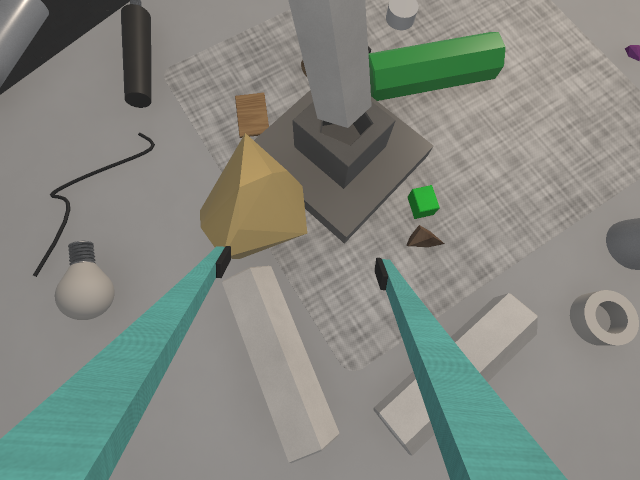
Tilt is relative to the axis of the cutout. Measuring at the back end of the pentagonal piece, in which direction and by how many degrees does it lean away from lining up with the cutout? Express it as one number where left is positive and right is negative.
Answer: +11.8°
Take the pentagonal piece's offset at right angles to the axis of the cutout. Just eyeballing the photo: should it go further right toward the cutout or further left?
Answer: It should go further right.
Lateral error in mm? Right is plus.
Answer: -2.2 mm
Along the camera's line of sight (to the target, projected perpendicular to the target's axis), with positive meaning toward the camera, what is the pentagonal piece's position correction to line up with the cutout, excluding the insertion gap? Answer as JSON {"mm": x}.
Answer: {"mm": 1.6}
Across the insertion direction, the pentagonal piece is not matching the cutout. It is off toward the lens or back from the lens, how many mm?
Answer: Back from the lens, 1.6 mm.
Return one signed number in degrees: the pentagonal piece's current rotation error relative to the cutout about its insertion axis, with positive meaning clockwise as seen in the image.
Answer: 2.1
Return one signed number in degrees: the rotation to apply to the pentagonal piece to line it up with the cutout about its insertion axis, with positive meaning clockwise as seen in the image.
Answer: -2.1
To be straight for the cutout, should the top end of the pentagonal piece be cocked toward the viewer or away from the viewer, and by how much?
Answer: Toward the viewer, 6.1°
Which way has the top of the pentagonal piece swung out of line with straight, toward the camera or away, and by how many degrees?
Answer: Away from the camera, 6.1°
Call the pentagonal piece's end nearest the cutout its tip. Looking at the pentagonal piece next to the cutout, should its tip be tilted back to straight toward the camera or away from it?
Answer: Its tip should be tilted back away from the camera.
